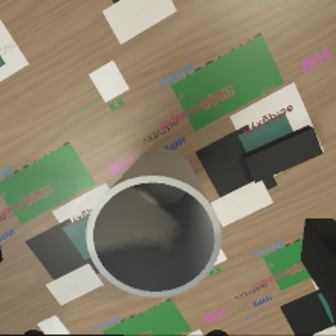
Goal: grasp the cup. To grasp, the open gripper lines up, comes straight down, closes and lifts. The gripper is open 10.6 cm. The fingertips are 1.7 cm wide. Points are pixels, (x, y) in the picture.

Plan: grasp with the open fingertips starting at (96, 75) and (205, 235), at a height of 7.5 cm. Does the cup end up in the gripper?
No
